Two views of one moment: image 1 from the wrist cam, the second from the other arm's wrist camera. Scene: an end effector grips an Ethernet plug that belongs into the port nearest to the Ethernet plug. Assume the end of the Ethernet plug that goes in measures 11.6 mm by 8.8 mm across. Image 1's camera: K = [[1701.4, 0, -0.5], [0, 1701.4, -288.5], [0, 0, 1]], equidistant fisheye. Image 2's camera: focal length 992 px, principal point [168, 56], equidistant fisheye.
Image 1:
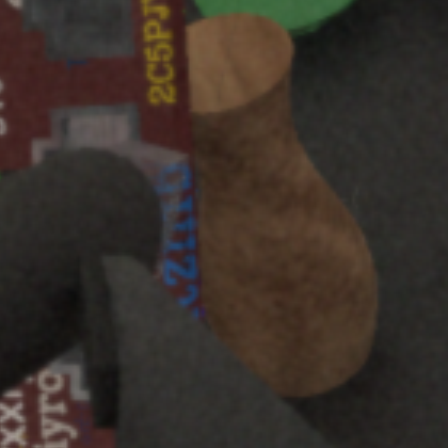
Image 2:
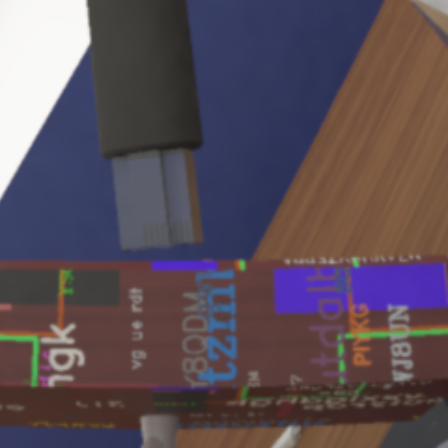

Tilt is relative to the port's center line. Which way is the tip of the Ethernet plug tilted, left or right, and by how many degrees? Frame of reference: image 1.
Right, 19 degrees
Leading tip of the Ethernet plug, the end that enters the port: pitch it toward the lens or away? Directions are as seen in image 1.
Toward the lens
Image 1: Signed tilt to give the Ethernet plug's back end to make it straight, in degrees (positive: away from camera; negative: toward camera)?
+3°
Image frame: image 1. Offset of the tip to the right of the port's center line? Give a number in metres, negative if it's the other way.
0.0055
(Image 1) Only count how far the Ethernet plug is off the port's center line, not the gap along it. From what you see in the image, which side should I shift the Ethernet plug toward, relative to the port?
The left
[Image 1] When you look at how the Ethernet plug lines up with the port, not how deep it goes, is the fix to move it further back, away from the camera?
Yes
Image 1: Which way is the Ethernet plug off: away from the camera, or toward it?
toward
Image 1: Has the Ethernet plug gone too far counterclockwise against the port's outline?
No
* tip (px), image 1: [148, 200]
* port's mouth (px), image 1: [98, 170]
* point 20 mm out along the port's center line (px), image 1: [88, 228]
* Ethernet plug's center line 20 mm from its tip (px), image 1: [71, 244]
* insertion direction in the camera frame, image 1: [0.10, -0.01, 0.99]
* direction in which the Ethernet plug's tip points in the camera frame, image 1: [0.42, 0.07, 0.90]
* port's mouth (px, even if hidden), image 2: [160, 305]
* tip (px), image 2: [163, 247]
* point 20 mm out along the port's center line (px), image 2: [160, 181]
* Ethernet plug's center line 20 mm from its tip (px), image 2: [149, 121]
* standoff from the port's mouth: 0.0111 m
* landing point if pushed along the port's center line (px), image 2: [162, 315]
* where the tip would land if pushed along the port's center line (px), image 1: [150, 170]
